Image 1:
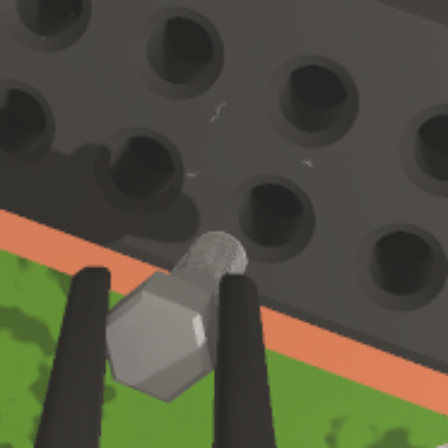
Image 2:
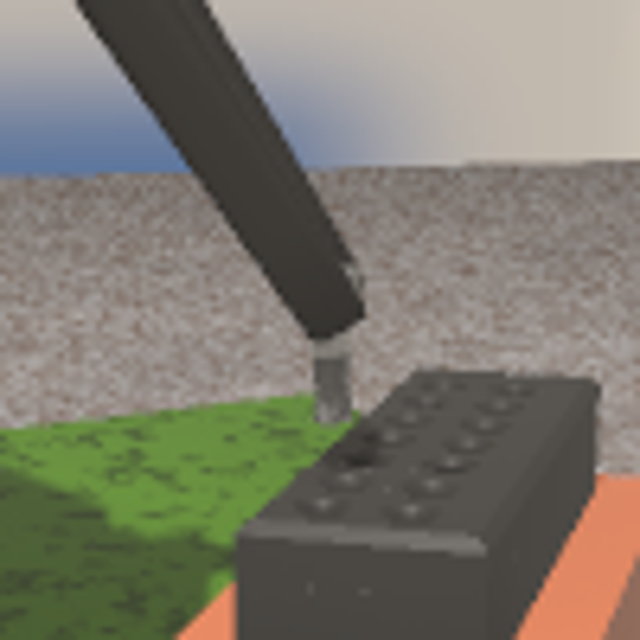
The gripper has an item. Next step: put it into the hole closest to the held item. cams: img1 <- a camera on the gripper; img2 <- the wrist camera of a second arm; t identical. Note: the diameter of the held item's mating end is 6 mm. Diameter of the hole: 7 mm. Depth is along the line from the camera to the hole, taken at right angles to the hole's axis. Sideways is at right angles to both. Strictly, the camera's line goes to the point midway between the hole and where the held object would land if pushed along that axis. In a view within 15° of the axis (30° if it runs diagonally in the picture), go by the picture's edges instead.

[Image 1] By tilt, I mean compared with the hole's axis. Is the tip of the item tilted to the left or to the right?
The tip is tilted to the right.
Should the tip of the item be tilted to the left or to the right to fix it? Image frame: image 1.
The tip should be tilted to the left.
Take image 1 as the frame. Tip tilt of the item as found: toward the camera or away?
As found, the tip is tilted 4° toward the camera.
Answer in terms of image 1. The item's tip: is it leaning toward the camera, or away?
toward
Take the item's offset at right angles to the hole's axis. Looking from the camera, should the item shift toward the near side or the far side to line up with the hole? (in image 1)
Near side
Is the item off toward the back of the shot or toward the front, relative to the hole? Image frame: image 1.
Toward the back
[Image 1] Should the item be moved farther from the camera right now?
No
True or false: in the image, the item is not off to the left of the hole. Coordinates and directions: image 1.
False
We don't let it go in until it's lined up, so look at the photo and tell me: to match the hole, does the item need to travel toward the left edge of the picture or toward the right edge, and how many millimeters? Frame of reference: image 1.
Toward the right edge, 2.9 mm
